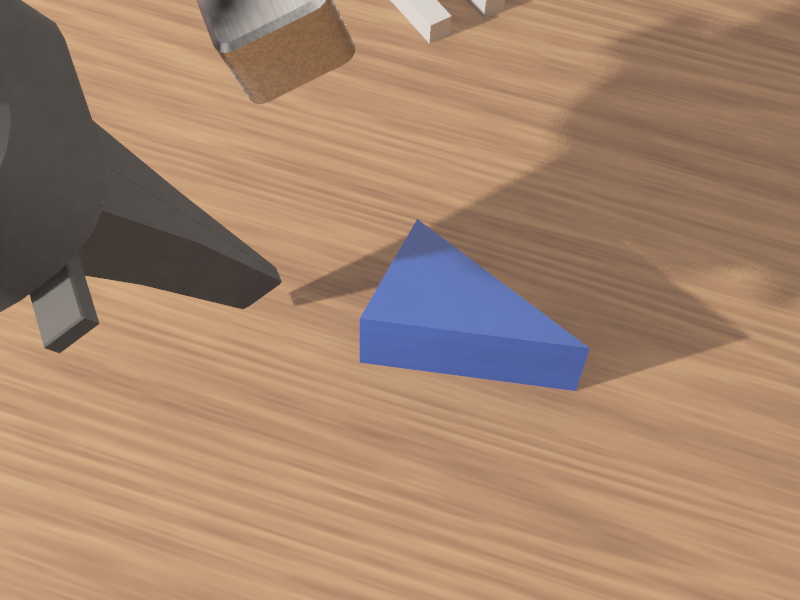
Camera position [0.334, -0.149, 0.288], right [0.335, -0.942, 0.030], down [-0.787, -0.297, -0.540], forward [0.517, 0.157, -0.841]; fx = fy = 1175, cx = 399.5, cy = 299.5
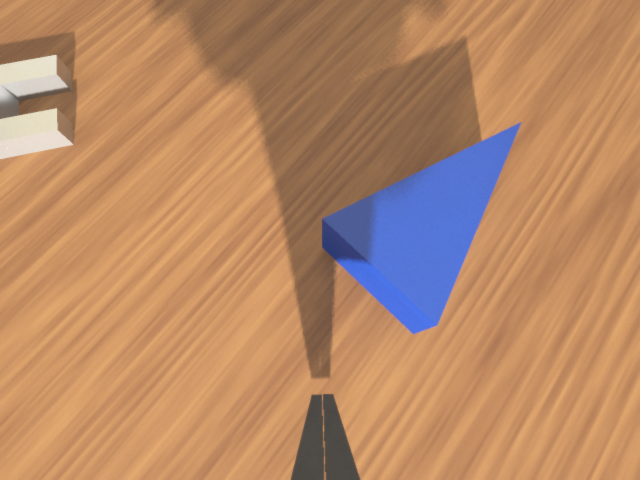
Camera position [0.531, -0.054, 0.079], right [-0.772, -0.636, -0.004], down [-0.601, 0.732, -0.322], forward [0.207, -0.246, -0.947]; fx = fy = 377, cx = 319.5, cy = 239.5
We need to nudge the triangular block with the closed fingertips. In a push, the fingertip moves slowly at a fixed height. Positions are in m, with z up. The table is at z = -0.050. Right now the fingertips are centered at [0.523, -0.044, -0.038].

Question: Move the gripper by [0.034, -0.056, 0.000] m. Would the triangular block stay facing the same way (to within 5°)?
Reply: No.

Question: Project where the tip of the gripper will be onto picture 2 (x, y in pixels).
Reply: [351, 206]

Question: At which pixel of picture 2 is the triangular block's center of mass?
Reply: [418, 231]
